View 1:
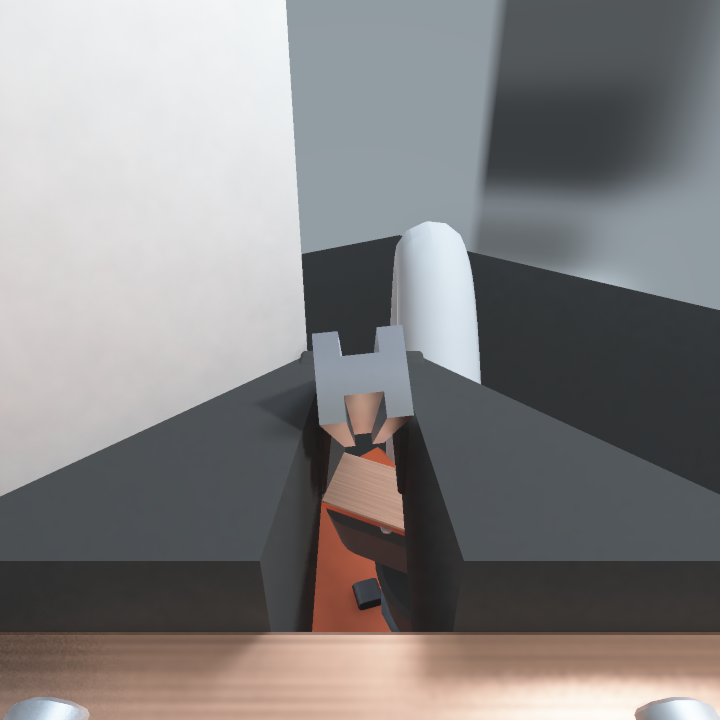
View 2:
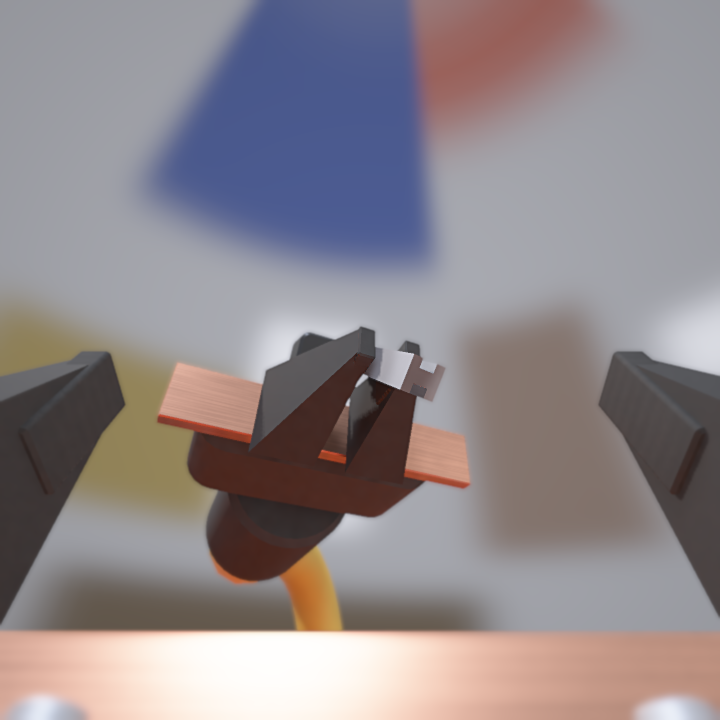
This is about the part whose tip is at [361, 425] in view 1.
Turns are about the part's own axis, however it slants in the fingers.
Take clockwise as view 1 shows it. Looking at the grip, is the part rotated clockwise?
no
